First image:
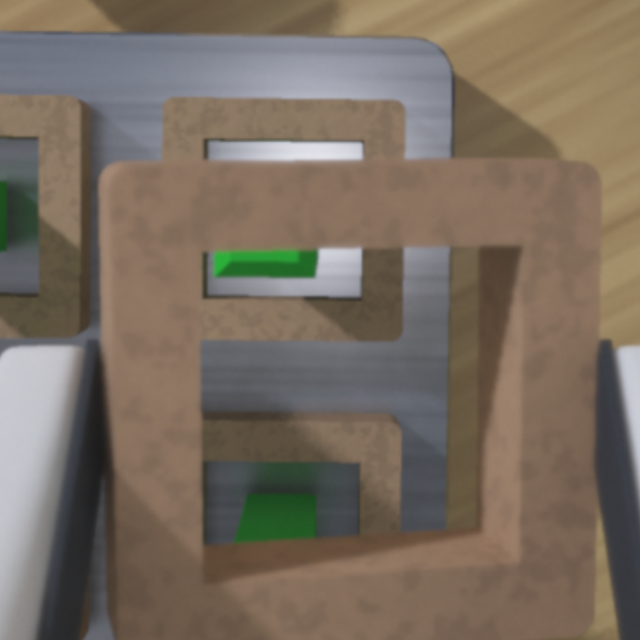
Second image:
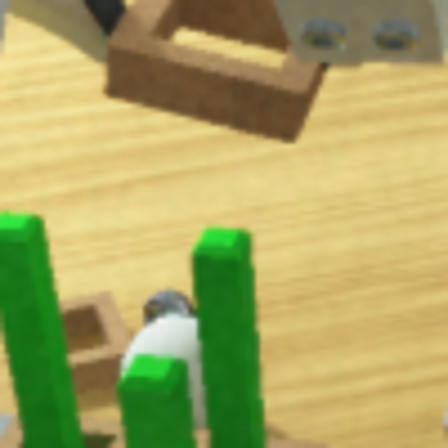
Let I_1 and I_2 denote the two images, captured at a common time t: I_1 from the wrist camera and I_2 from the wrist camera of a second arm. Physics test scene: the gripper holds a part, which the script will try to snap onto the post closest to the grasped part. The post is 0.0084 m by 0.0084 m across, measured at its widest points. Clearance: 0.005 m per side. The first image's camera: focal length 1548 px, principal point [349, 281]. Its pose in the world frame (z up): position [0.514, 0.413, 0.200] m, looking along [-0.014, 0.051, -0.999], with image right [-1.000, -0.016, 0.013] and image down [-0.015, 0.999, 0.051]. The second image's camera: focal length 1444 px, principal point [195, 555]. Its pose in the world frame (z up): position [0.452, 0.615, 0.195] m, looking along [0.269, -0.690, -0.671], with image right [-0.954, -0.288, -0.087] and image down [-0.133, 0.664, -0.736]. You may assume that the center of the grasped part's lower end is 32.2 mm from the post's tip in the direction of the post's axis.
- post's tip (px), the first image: [264, 227]
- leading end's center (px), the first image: [333, 388]
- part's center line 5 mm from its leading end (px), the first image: [352, 403]
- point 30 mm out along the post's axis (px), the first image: [244, 235]
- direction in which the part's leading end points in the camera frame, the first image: [-0.23, -0.10, 0.97]
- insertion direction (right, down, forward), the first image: [-0.01, -0.05, 1.00]
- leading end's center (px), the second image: [223, 72]
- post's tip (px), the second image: [220, 235]
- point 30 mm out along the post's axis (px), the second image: [205, 59]
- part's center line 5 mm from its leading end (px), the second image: [227, 40]
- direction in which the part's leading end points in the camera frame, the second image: [-0.11, 0.66, 0.75]
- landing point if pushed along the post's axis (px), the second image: [238, 268]
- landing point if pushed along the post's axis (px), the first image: [332, 341]
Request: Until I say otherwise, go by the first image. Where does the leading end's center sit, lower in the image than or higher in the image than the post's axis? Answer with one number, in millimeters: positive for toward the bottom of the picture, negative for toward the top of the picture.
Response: 9.3
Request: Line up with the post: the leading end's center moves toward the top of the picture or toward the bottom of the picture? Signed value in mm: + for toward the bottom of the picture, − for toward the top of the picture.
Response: -9.3
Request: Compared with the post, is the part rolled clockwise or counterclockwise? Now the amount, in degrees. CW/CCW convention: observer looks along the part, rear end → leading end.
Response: counterclockwise, 1°
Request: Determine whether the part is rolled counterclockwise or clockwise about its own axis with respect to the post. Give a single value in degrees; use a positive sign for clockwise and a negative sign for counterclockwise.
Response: -1
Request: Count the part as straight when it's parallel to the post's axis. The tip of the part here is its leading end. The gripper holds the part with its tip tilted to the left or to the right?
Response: The tip is tilted to the left.
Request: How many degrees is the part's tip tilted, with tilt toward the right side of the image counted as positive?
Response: -13°
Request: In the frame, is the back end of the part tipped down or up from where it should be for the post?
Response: down
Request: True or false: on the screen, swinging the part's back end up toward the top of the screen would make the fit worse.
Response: False
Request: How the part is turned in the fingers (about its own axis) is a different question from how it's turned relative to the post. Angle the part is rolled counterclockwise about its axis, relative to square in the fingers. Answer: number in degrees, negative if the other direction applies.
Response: 0
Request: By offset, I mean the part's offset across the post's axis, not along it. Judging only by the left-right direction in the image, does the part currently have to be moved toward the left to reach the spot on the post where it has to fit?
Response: Yes
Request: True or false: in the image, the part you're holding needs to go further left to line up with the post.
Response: True
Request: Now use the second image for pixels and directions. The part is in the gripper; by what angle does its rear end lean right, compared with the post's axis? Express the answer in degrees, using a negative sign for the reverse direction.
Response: 11
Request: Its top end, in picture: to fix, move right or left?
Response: left
